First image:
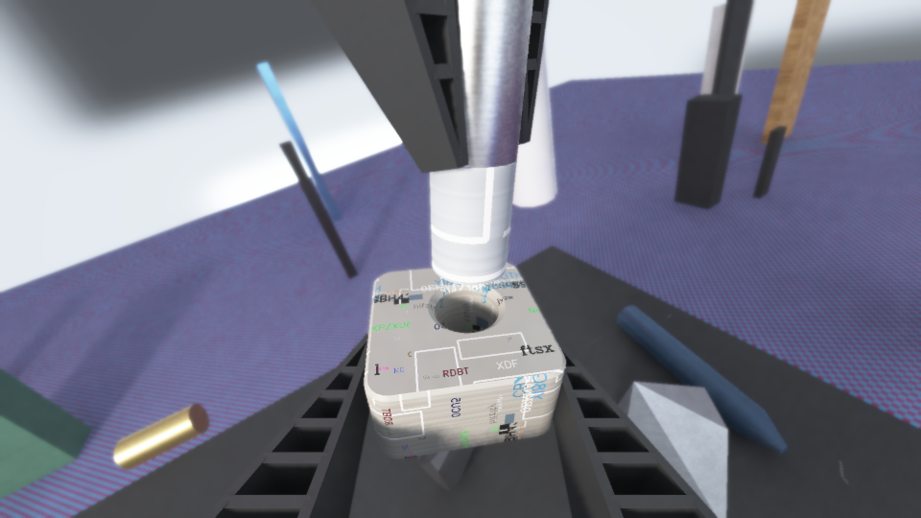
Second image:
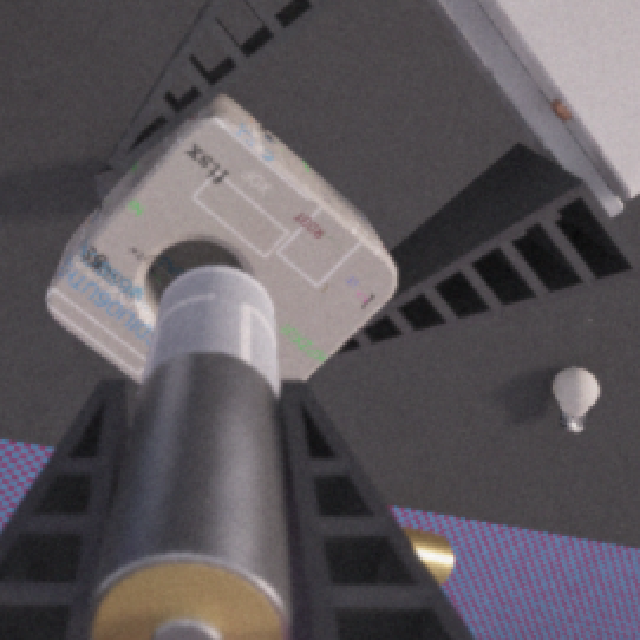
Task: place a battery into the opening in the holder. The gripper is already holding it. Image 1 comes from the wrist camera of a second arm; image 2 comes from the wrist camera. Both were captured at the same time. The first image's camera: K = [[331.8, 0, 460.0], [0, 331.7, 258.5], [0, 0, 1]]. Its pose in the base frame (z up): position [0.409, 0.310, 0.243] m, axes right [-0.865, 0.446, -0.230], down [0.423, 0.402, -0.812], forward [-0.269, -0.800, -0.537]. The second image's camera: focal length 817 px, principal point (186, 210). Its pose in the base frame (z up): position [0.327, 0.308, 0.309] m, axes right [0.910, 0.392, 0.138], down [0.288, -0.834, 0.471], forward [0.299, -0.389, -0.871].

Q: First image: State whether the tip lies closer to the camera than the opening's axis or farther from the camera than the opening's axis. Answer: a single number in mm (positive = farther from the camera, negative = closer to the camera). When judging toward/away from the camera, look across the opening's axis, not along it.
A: -5.4

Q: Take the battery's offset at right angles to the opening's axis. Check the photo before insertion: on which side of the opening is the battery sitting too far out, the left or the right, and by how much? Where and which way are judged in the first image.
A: The right, 0.6 mm

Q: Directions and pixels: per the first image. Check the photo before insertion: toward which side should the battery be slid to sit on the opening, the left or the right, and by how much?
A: The left, 0.6 mm

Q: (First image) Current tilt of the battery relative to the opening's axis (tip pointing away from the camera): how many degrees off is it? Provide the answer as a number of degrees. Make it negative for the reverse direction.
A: -3

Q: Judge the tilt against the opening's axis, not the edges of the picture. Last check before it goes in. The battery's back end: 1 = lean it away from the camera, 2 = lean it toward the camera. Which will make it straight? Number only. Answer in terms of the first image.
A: 2

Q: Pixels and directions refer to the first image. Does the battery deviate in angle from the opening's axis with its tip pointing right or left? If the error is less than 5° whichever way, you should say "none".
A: none
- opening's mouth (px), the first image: (466, 305)
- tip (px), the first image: (469, 265)
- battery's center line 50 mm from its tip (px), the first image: (476, 60)
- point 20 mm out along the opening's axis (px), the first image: (467, 253)
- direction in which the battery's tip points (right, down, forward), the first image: [-0.02, 0.87, 0.49]
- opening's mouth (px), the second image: (195, 292)
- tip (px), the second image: (216, 317)
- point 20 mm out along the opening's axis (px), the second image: (194, 338)
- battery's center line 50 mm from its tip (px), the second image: (199, 505)
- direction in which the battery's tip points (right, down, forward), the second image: [0.07, -0.34, 0.94]
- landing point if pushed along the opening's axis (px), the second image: (214, 274)
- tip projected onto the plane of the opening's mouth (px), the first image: (468, 316)

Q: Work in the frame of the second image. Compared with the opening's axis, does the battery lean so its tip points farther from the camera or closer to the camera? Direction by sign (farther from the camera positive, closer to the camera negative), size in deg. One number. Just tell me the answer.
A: -1
